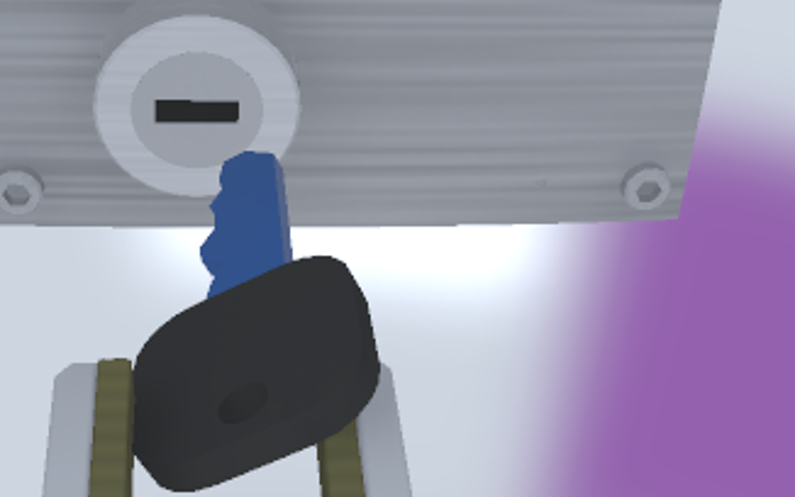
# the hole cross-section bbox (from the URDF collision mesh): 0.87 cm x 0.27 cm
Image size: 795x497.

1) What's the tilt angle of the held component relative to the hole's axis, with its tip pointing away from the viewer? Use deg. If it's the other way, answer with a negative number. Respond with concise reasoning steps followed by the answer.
If it were straight, the held component would be seen about 31° from end-on
It's seen about 28° from end-on
Its back end leans 31 - 28 = 3° toward the viewer, so its tip points away from the viewer
Answer: 3

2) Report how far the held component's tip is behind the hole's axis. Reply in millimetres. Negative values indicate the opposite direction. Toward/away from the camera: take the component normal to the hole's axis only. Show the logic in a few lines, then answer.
Tip at (239, 164), hole at (196, 111)
Gap along the axis ≈ 13.9 mm
Pushed straight in, it lands at (235, 94)
Its miss has a component of 16.8 px toward the viewer
Scale that way ≈ 8.4 px/mm
Offset = 16.8 / 8.4 = 2.0 mm
Answer: -2.0

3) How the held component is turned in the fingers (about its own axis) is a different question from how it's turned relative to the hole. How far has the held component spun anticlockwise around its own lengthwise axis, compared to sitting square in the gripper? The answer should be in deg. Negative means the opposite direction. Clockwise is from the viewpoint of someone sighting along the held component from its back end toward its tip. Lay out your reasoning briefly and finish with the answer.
Across its tip, its midline runs from (228, 169) to (250, 158)
Square in the fingers, that would run from (226, 164) to (252, 163)
So it's rolled about 27° anticlockwise
Answer: 27

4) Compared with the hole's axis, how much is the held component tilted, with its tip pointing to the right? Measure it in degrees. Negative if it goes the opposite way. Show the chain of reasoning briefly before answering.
Tip at (239, 164)
30 mm back along its center line: (249, 354)
If it were straight, that would be at (250, 371)
The difference has a component of 0.7 px to the left
At about 13.45 px/mm, that's 0.7 / 13.45 = 0.1 mm
Its back end leans asin(0.1 / 30) = 0° that way
Answer: 0

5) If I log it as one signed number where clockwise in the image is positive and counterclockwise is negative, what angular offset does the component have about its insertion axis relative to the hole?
-29°

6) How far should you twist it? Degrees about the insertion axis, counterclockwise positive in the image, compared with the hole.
-29

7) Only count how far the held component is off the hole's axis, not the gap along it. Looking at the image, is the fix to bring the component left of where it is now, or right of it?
The fix is to bring it left.

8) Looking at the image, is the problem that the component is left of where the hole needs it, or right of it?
It's right of it.
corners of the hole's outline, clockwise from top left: (155, 99), (238, 100), (238, 123), (155, 122)
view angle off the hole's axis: 29°
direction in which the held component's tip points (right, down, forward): [-0.06, -0.36, 0.93]
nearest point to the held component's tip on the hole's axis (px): (196, 182)
